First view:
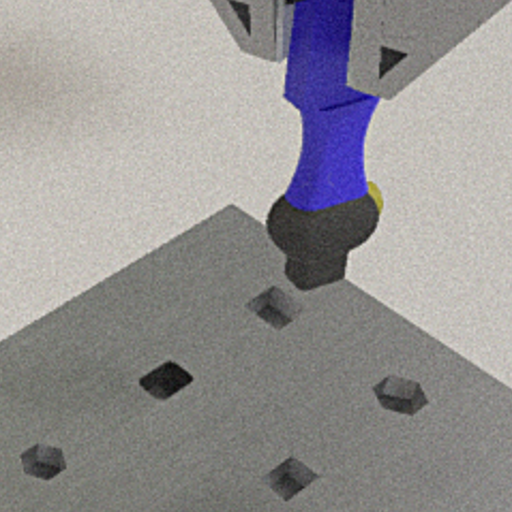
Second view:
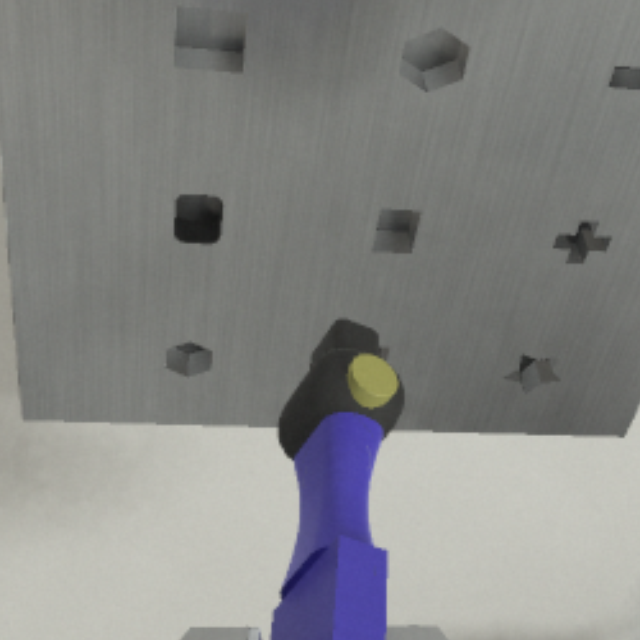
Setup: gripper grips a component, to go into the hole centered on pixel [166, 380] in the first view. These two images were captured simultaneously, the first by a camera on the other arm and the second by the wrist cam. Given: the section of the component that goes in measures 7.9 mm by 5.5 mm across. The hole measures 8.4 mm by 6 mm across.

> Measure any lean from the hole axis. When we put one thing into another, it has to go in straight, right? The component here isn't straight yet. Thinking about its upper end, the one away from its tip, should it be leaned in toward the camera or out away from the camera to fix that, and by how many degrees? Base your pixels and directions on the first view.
In toward the camera, 4 degrees.
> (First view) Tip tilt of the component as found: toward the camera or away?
As found, the tip is tilted 4° toward the camera.
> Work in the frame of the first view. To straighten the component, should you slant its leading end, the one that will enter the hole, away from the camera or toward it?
away
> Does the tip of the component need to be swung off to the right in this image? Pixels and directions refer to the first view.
No.
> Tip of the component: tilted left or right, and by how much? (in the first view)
Right by 6°
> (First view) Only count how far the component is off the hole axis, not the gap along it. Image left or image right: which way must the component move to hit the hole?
Image left
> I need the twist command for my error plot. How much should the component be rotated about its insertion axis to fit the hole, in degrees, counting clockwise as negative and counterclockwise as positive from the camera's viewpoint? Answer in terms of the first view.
19°
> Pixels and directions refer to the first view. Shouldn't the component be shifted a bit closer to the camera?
No
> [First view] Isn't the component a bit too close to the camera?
Yes
